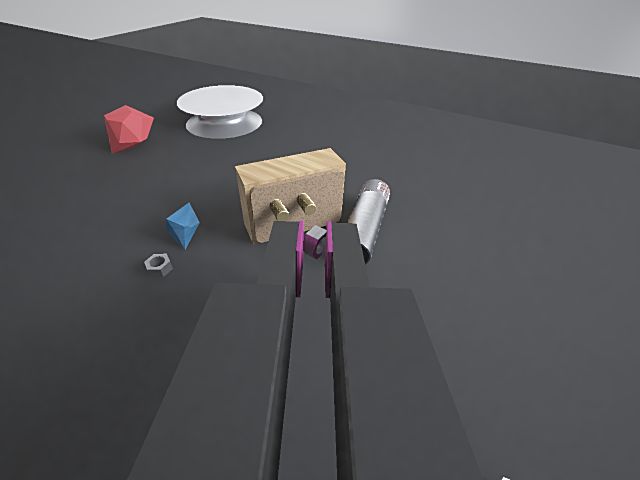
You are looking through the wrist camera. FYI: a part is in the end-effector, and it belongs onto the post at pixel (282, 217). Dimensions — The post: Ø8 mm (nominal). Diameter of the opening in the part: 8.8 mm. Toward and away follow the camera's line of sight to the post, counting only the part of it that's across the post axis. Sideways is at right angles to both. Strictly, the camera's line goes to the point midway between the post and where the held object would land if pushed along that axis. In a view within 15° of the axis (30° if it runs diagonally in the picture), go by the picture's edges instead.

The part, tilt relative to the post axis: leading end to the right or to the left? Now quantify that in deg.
Left, 28°
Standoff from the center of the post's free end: 39 mm
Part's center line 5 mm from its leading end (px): (318, 243)
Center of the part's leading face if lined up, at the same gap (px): (308, 261)
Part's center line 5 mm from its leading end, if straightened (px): (314, 246)
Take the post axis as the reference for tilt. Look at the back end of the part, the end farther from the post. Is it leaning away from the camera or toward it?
Away
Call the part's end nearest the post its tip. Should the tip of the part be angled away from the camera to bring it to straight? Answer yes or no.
yes
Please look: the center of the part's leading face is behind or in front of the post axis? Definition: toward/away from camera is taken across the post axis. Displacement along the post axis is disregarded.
In front
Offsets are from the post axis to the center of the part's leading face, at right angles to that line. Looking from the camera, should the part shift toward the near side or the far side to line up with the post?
Far side
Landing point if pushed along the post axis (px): (282, 195)
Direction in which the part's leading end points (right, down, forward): [-0.81, -0.42, 0.40]
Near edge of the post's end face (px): (280, 212)
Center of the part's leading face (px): (310, 239)
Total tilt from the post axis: 31°
